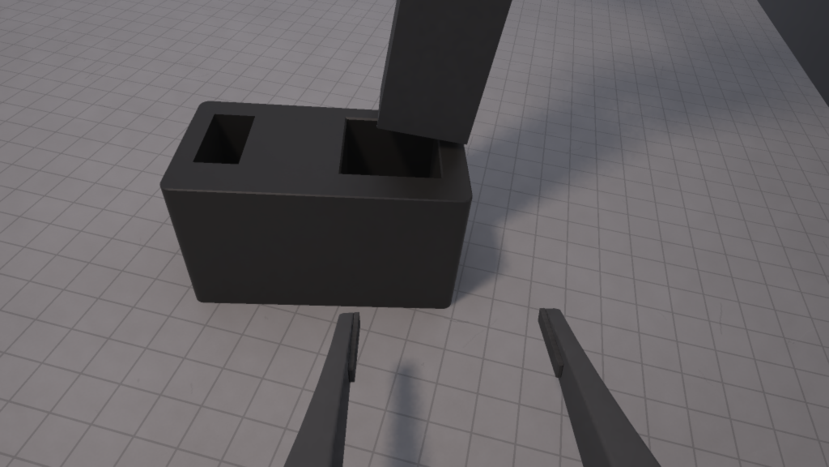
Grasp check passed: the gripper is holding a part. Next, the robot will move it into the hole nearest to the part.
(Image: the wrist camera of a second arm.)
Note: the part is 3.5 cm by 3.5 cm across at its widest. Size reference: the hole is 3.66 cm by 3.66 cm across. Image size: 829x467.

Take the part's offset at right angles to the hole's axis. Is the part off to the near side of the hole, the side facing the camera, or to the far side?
far
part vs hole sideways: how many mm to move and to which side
10.8 mm, left
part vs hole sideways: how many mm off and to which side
10.8 mm, right
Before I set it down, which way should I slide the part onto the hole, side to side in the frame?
Left
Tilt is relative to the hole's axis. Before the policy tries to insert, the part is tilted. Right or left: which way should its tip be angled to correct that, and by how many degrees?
Right, 7 degrees
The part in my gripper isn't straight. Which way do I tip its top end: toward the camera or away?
Toward the camera.
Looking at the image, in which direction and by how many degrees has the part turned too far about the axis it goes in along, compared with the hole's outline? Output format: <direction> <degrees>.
clockwise 2
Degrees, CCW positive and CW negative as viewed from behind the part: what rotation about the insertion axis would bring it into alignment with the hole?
2°
